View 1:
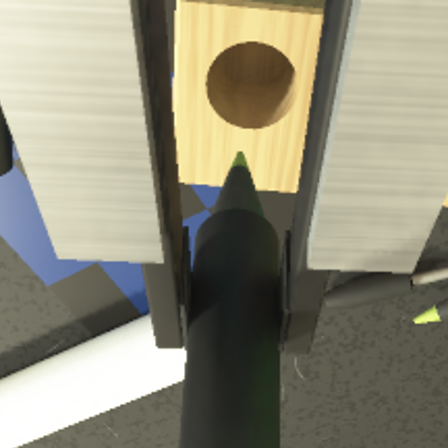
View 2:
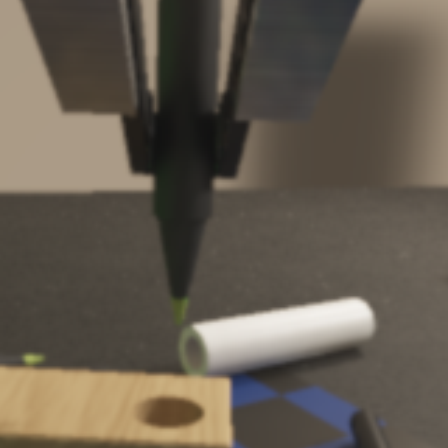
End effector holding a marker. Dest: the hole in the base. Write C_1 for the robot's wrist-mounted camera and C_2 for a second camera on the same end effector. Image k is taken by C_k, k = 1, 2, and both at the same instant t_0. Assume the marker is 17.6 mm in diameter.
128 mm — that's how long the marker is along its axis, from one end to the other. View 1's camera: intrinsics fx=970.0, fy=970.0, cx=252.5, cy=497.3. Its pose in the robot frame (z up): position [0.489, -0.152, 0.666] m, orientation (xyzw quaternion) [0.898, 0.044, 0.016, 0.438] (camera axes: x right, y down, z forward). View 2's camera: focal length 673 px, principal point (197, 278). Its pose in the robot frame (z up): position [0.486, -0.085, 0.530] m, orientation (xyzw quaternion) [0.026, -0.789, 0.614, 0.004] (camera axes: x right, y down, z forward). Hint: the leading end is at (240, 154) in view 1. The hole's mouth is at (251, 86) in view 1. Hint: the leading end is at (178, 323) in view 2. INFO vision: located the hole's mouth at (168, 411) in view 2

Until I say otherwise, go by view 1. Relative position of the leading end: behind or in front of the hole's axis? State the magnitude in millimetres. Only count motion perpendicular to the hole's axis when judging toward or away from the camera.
Behind, 0.5 mm
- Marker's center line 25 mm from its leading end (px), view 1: (237, 220)
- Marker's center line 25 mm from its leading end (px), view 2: (181, 242)
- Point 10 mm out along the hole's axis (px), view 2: (169, 381)
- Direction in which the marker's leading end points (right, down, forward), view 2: [-0.04, 0.97, 0.25]
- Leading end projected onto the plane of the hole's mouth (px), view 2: (175, 410)
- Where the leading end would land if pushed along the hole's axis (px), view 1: (242, 88)

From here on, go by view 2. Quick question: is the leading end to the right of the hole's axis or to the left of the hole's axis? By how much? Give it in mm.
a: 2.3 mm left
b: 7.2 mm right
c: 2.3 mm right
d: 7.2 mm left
c

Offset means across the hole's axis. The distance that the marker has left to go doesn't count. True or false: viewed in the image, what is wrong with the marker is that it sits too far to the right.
True
